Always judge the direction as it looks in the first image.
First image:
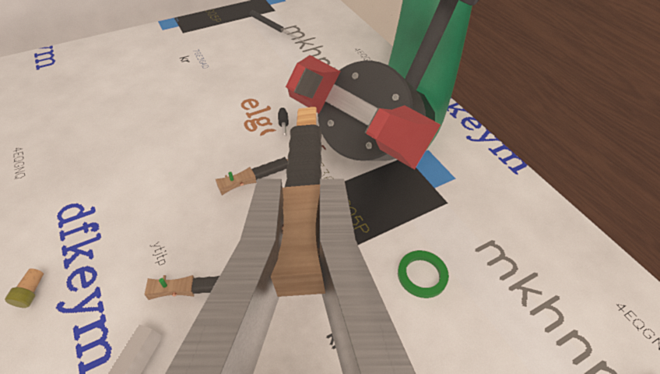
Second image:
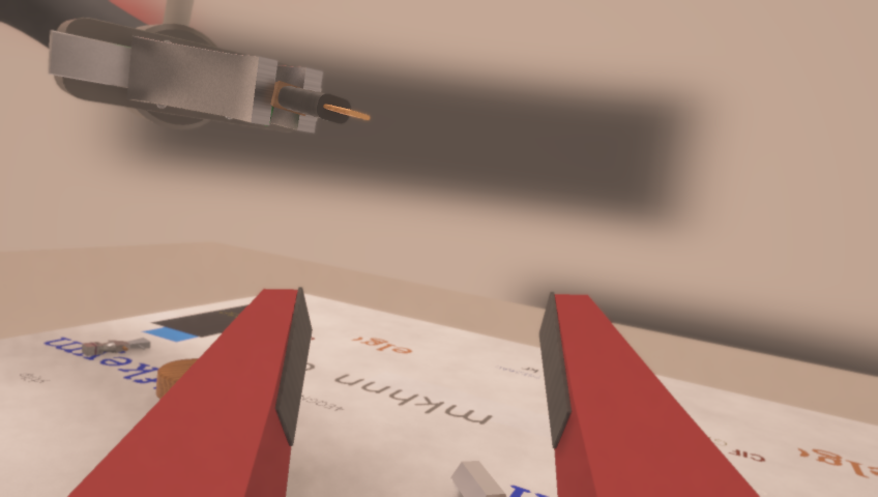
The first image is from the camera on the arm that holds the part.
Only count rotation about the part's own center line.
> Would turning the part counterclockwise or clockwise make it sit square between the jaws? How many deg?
Clockwise, 6 degrees
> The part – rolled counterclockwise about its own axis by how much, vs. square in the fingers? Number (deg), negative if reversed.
6
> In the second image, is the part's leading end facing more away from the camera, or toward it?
Toward
